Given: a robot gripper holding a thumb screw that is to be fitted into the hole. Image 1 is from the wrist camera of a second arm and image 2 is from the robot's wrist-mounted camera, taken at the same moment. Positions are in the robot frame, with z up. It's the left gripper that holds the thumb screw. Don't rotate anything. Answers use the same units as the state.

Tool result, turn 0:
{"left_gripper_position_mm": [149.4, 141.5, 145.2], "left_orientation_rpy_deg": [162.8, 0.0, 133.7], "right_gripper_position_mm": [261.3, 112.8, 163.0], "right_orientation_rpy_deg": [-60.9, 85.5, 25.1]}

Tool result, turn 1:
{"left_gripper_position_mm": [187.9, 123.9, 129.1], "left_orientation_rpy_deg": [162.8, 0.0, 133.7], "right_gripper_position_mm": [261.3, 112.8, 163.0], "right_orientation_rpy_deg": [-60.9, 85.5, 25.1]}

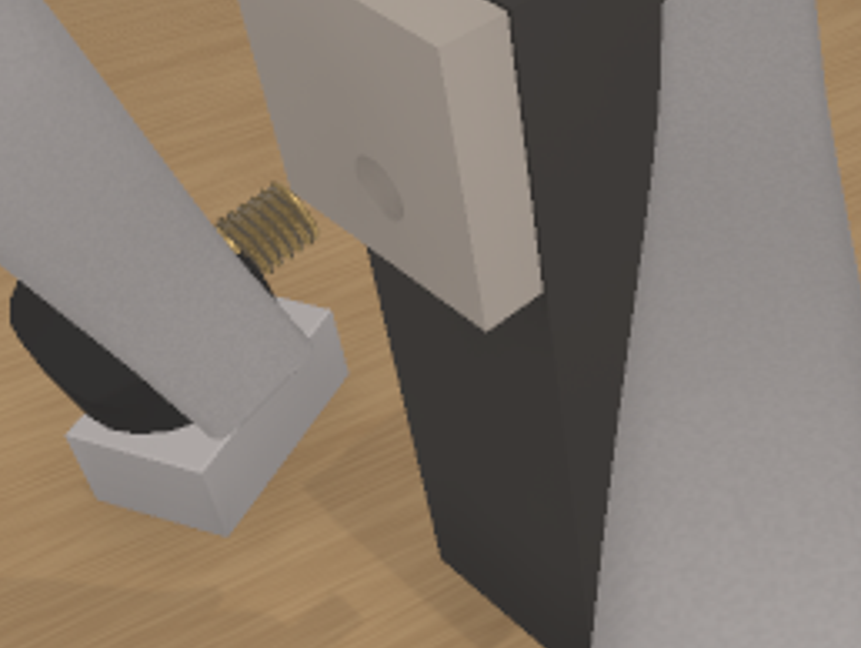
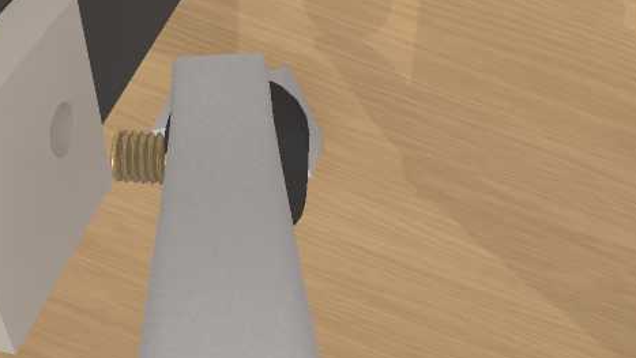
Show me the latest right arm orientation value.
[-60.9, 85.5, 25.1]
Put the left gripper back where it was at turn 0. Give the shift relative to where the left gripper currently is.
[-38.5, 17.6, 16.1]
